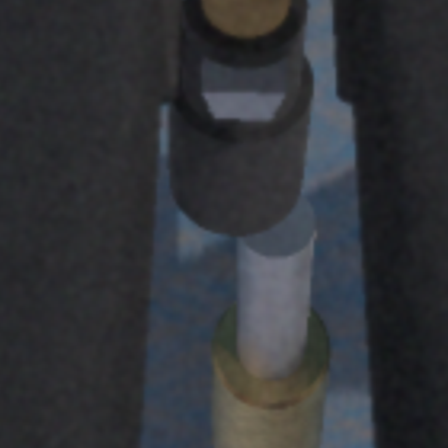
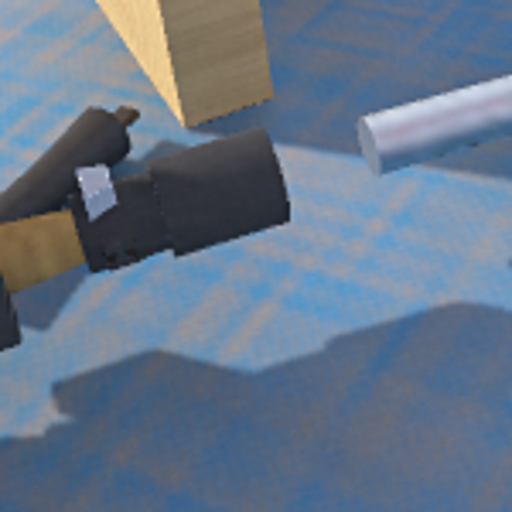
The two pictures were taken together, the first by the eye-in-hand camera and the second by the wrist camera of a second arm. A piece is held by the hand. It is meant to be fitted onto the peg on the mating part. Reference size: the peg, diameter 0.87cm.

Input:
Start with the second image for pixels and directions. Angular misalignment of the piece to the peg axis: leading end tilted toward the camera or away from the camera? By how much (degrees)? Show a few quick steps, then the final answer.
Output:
If it were straight, the piece would be seen about 80° from end-on
It's seen about 82° from end-on
Its rear end leans 82 - 80 = 2° away from the camera, so its leading end points toward the camera
Final answer: Toward, 2°
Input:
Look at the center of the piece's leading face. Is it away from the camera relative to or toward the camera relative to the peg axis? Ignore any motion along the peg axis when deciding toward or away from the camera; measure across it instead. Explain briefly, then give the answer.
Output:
The second image: leading end at [275, 174], peg at [368, 146]
The first image: leading end at [235, 176], peg at [276, 221]
Let g be the gap along the axis, d the offset away from the second image's camera, and s the offset downward in the second image
s ≈ -0.1 mm
In the second image it looks 13.0 mm out along the axis: 0.97 g + 0.25 d = 13.0
In the first image it looks -4.3 mm across the axis (right is positive): 0.78 d - 0.63 s = -4.3
Solving: g = 14.8 mm, d = -5.6 mm
Final answer: Toward
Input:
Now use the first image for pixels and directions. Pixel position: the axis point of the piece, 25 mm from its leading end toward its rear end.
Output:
[244, 19]
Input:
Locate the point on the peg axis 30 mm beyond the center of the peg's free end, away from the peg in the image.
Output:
[283, 59]
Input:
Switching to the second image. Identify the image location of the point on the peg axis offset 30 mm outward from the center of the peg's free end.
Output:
[164, 209]
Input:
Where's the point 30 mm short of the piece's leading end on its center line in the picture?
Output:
[60, 241]
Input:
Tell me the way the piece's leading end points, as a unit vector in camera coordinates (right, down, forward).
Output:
[0.93, -0.31, 0.20]
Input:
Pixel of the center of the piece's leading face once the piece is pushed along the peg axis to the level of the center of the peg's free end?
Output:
[378, 143]
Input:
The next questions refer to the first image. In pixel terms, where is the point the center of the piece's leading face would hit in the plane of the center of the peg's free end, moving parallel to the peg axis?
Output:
[235, 249]
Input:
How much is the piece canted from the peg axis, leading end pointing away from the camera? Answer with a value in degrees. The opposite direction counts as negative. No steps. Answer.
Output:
-1
